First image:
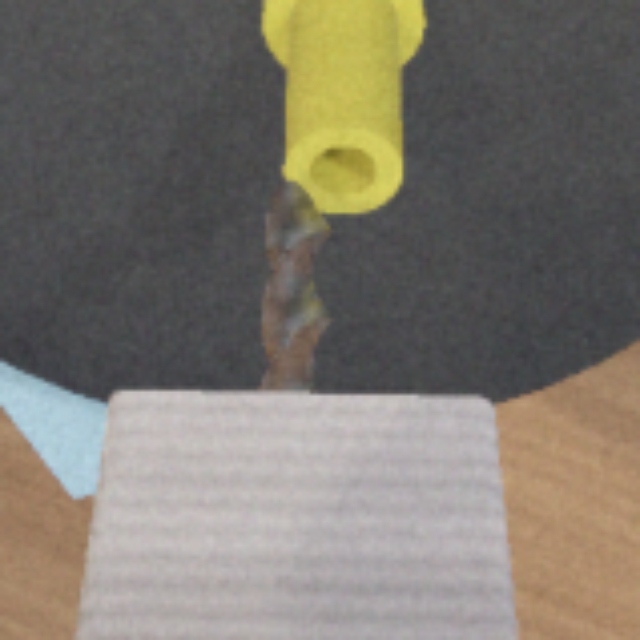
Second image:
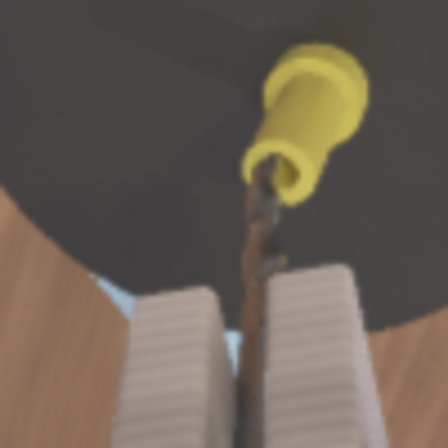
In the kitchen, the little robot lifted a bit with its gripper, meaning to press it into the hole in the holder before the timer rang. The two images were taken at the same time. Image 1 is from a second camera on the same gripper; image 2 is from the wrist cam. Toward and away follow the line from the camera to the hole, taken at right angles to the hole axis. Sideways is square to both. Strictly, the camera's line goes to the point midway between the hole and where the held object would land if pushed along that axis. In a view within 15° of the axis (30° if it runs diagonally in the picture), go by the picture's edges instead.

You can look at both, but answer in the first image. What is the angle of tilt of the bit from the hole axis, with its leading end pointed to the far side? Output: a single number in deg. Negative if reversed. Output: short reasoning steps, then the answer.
Leading end at (299, 203)
20 mm back along its center line: (295, 348)
If it were straight, that would be at (295, 406)
The difference has a component of 50.6 px to the near side
At about 10.29 px/mm, that's 50.6 / 10.29 = 4.9 mm
Its tail end leans asin(4.9 / 20) = 14° that way, so its leading end points to the far side
Answer: 14
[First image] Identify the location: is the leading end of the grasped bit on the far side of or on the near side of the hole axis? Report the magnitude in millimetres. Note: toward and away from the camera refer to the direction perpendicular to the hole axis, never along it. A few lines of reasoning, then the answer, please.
The first image: leading end at (299, 203), hole at (343, 171)
The second image: leading end at (266, 164), hole at (279, 172)
Let g be the gap along the axis, d the offset away from the first image's camera, and s the offset to the right in the first image
s ≈ -3.3 mm
In the first image it looks 2.4 mm out along the axis: 0.67 g + 0.74 d + 0.01 s = 2.4
In the second image it looks -1.7 mm across the axis (right is positive): -0.83 d + 0.55 s = -1.7
Solving: g = 3.8 mm, d = -0.1 mm
Answer: Near side, 0.1 mm
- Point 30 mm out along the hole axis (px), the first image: (343, 478)
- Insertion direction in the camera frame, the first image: [0.01, -0.66, 0.75]
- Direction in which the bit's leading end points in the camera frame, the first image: [0.01, -0.46, 0.89]
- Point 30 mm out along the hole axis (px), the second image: (208, 321)
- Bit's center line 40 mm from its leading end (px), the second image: (262, 369)
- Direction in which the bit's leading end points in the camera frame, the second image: [0.01, -0.46, 0.89]
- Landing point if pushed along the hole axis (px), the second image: (274, 148)
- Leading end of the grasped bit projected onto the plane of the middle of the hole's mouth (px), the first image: (299, 169)
